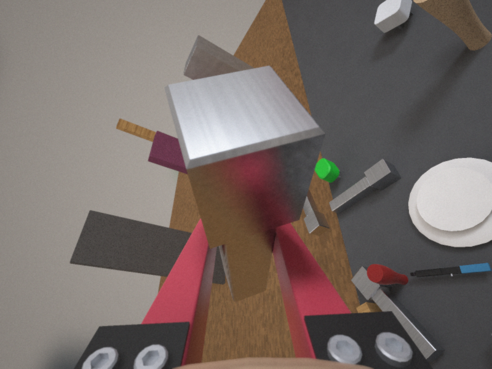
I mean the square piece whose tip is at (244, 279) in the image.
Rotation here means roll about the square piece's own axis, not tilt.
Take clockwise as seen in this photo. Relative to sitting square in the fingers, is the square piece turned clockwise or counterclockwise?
Counterclockwise
